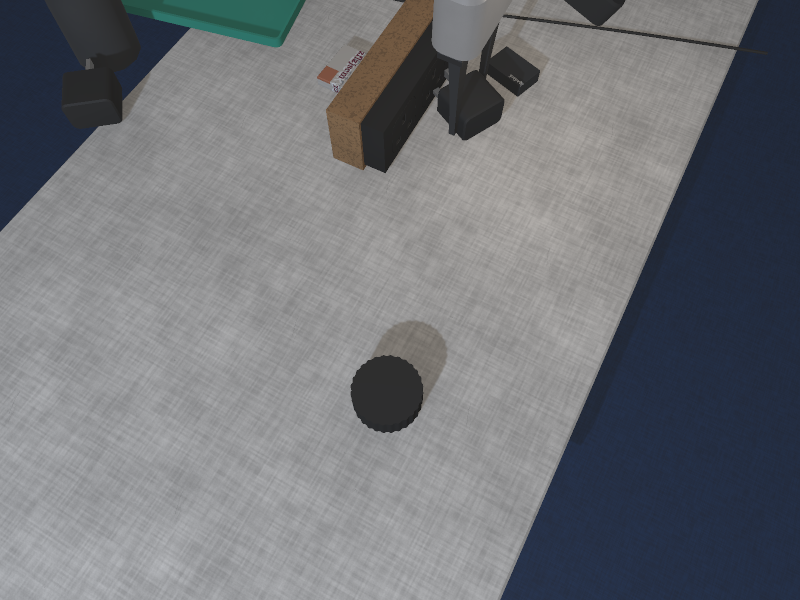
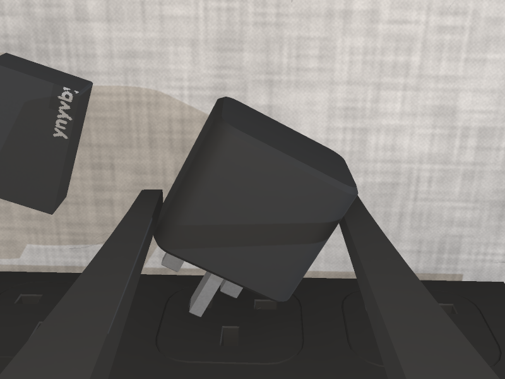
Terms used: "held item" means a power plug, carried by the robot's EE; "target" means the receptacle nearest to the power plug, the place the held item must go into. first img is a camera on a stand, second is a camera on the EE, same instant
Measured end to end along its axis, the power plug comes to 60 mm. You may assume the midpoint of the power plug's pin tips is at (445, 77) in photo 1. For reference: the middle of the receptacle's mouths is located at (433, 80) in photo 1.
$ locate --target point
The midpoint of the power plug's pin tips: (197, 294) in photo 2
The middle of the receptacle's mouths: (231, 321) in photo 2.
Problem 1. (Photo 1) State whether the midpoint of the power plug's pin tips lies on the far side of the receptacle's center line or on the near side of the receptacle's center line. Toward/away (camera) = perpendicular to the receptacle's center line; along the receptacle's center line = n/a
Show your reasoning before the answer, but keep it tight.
Photo 1: leading end at (445, 77), receptacle at (433, 80)
Photo 2: leading end at (197, 294), receptacle at (231, 321)
Let g be the gap along the axis, d the offset away from photo 1's camera, and s the offset downward in photo 1
s ≈ -5.8 mm
In photo 1 it looks 9.6 mm out along the axis: 0.96 g + 0.28 d = 9.6
In photo 2 it looks -11.0 mm across the axis (right is positive): -0.6 d + 0.8 s = -11.0
Solving: g = 6.9 mm, d = 10.6 mm
So: Far side

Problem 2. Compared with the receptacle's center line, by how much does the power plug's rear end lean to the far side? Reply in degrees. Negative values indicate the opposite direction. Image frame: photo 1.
-18

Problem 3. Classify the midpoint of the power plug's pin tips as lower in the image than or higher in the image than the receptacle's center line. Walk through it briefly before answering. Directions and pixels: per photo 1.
Leading end at (445, 77), receptacle at (433, 80)
Gap along the axis ≈ 6.9 mm
Pushed straight in, it lands at (438, 75)
Its miss has a component of 6.5 px toward the top of the picture
Scale that way ≈ 1.14 px/mm
Offset = 6.5 / 1.14 = 5.7 mm
So: Higher

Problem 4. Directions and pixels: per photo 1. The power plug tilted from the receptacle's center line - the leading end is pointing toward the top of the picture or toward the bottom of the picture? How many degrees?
Up, 22°

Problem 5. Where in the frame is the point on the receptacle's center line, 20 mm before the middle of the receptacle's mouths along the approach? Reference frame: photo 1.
(453, 87)

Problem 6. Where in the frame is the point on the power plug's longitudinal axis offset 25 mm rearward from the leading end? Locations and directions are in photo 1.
(461, 95)

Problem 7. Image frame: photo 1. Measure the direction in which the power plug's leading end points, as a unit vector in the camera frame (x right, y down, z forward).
[-0.57, -0.76, 0.31]

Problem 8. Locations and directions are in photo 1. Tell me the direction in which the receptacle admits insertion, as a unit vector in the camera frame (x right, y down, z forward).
[-0.89, -0.41, 0.19]

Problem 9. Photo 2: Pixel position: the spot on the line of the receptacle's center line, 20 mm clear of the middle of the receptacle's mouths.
(230, 267)

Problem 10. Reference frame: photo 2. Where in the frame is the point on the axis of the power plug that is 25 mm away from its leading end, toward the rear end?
(232, 234)

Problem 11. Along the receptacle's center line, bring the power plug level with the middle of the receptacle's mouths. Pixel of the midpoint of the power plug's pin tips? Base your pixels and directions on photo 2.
(197, 312)
